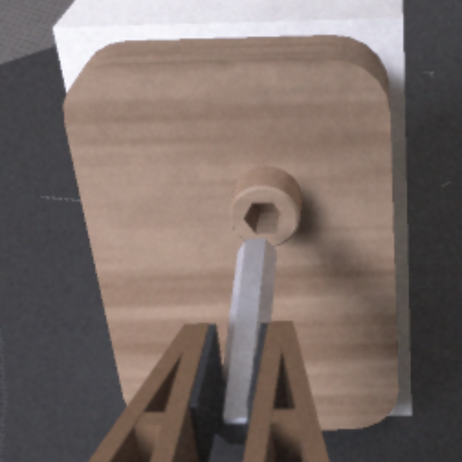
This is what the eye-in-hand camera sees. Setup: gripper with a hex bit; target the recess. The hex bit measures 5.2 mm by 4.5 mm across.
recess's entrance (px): (264, 218)
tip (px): (257, 250)
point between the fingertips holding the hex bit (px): (242, 353)
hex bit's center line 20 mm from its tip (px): (245, 362)
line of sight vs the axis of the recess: 30°
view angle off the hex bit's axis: 42°
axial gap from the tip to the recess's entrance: 9 mm
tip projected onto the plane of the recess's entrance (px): (264, 218)
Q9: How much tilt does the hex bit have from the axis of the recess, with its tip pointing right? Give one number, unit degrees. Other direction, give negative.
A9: -3
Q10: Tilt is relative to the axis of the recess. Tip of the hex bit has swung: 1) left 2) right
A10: 1
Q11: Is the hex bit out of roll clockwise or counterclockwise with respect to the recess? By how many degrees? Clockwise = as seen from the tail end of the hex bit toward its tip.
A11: 0°
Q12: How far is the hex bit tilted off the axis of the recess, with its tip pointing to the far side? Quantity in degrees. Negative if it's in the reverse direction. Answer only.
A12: -10
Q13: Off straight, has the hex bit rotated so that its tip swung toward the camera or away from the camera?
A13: Toward the camera
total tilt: 11°
